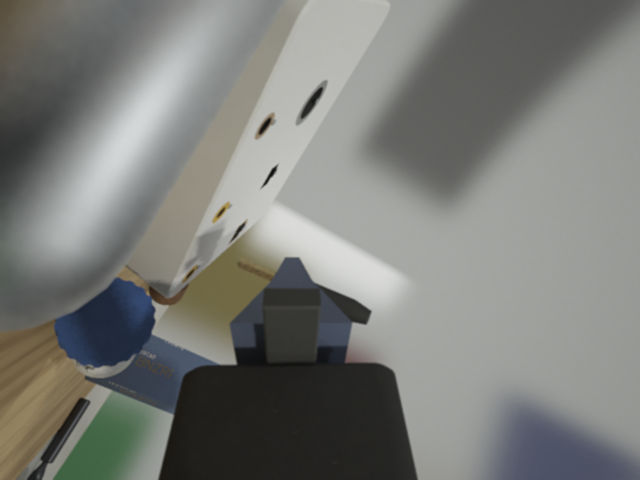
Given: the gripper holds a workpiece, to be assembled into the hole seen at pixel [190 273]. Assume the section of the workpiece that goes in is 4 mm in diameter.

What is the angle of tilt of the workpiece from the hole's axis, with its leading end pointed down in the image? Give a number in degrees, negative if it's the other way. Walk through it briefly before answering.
Leading end at (239, 262)
50 mm back along its center line: (352, 310)
If it were straight, that would be at (336, 336)
The difference has a component of 25.6 px up in the image
At about 2.59 px/mm, that's 25.6 / 2.59 = 9.9 mm
Its back end leans asin(9.9 / 50) = 11° that way, so its leading end points down in the image
So: 11
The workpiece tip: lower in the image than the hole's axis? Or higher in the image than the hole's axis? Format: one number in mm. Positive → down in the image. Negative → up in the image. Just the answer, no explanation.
-15.2
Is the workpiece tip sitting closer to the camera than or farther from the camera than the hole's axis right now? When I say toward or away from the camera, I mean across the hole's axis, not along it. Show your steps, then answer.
Leading end at (239, 262), hole at (190, 273)
Gap along the axis ≈ 11.9 mm
Pushed straight in, it lands at (216, 244)
Its miss has a component of 1.4 px farther from the camera
Scale that way ≈ 0.49 px/mm
Offset = 1.4 / 0.49 = 2.9 mm
So: farther
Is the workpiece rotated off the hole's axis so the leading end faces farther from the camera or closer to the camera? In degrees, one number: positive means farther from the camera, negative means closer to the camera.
23
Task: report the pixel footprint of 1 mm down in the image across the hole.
2.7
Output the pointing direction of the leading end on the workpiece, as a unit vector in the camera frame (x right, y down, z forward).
[-0.89, -0.34, 0.31]
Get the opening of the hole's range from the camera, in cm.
15.3 cm
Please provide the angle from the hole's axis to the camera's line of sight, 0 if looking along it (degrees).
79°
